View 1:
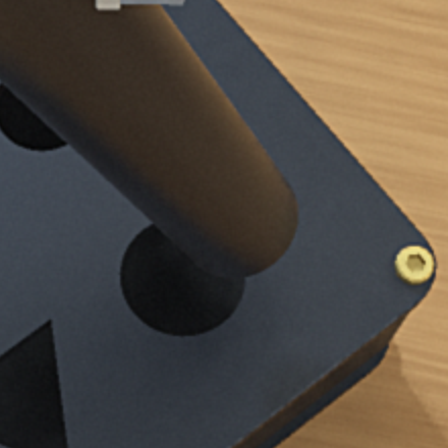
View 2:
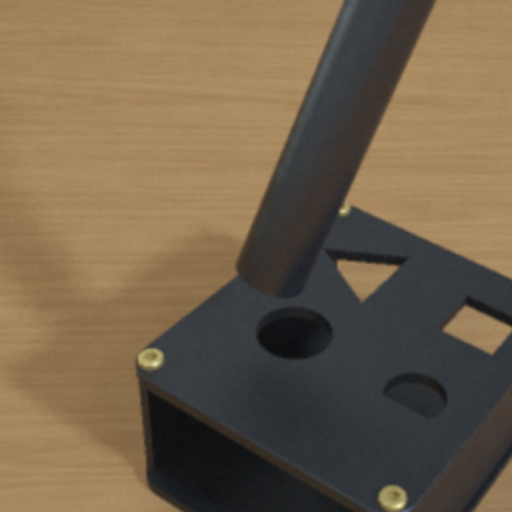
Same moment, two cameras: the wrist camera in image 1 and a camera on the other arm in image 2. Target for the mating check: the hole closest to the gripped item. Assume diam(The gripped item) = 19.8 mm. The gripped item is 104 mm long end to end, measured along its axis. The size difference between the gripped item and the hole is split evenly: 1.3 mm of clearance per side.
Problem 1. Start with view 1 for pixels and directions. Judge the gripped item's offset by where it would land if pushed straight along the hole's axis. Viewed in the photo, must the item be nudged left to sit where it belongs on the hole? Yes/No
Yes
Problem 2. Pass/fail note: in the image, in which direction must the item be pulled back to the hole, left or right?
Left
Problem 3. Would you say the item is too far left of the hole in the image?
No
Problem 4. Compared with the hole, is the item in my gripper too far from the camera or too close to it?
It's too far from the camera.
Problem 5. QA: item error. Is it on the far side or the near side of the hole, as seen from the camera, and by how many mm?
Far side, 3.0 mm
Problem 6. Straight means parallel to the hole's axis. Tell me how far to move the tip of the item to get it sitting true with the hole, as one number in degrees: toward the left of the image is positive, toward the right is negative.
19°
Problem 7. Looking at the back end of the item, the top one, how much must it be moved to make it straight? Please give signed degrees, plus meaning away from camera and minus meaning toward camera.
+6°
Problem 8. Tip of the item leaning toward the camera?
No
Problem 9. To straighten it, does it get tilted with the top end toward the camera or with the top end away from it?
Top away
